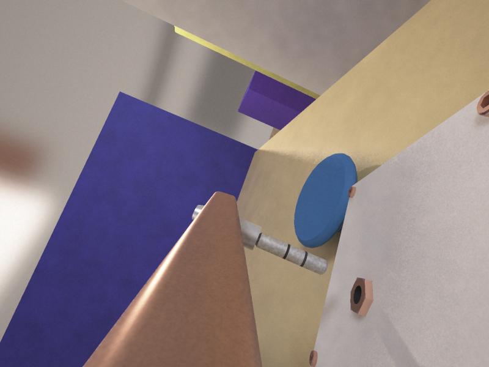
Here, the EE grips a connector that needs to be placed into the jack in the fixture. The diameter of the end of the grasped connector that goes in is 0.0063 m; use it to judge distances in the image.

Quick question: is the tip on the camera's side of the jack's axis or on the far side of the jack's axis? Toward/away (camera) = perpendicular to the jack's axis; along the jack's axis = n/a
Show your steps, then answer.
Tip at x=325, y=268, jack at x=357, y=294
Gap along the axis ≈ 11.3 mm
Pushed straight in, it lands at x=353, y=277
Its miss has a component of 7.9 px away from the camera
Scale that way ≈ 1.05 px/mm
Offset = 7.9 / 1.05 = 7.5 mm
=> Far side
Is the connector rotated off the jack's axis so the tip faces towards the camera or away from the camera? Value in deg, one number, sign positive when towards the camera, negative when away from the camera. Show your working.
If it were straight, the connector would be seen about 75° from end-on
It's seen about 73° from end-on
Its tail end leans 75 - 73 = 2° towards the camera, so its tip points away from the camera
=> -2
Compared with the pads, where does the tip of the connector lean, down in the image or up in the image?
Down
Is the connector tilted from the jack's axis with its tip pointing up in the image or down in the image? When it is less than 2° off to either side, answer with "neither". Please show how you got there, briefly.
Tip at x=325, y=268
50 mm back along its center line: x=213, y=219
If it were straight, that would be at x=210, y=229
The difference has a component of 9.5 px up in the image
At about 2.39 px/mm, that's 9.5 / 2.39 = 4.0 mm
Its tail end leans asin(4.0 / 50) = 5° that way, so its tip points down in the image
=> Down
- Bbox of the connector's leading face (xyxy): [322, 263, 327, 273]
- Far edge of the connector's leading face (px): x=323, y=267
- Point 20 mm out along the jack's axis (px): x=304, y=276
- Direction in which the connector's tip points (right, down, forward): [0.92, 0.38, -0.09]
